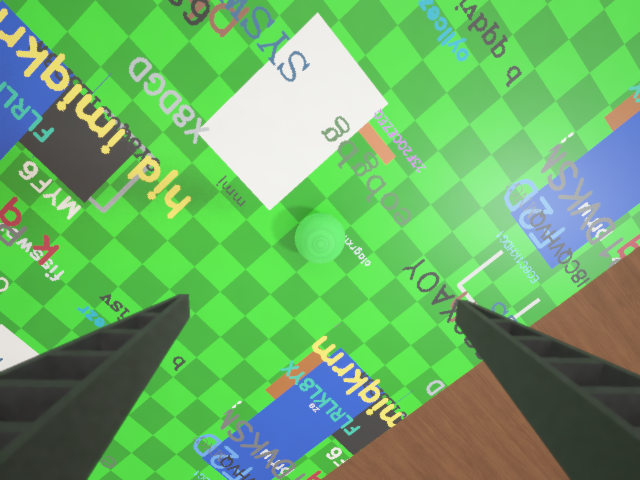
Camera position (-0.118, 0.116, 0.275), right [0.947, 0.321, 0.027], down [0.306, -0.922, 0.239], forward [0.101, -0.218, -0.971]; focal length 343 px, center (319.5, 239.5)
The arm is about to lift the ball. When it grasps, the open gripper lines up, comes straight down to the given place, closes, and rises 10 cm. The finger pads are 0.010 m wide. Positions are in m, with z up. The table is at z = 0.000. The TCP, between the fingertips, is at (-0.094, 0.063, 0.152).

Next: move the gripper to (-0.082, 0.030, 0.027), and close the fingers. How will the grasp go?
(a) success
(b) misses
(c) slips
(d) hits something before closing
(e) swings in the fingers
b
